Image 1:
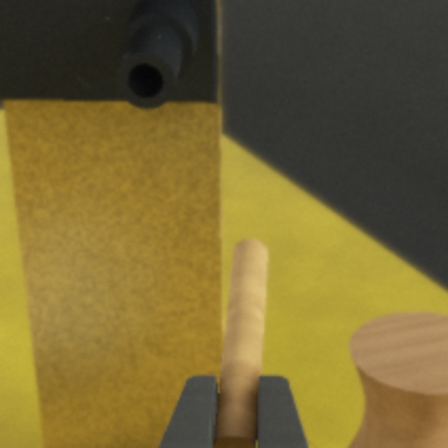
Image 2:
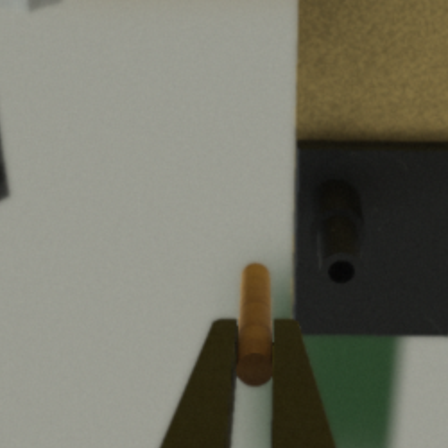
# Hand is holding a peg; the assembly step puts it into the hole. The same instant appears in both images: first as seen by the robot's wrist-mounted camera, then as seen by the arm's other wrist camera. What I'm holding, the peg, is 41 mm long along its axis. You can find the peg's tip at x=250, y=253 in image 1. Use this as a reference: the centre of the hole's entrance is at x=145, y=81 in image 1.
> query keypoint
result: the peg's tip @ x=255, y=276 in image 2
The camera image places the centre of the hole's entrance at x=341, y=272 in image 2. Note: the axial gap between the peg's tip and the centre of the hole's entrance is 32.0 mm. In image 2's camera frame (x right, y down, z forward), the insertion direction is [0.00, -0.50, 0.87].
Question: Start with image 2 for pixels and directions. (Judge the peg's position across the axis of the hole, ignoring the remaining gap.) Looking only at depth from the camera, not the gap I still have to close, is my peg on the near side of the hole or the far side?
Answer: It's on the near side.
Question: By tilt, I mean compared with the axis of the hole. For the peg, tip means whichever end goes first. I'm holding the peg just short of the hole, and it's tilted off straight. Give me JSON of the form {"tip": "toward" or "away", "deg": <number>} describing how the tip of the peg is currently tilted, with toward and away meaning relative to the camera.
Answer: {"tip": "away", "deg": 11}
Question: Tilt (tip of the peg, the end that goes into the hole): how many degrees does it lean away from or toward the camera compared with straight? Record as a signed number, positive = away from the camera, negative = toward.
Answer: 11°
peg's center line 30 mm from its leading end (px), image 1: x=239, y=387
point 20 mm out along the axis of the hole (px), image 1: x=132, y=119
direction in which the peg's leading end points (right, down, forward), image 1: [0.03, -0.65, 0.76]
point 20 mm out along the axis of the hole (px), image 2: x=346, y=318
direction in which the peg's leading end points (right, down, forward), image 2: [-0.03, -0.33, 0.94]
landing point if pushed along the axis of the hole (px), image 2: x=259, y=203
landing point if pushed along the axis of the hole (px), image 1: x=254, y=175
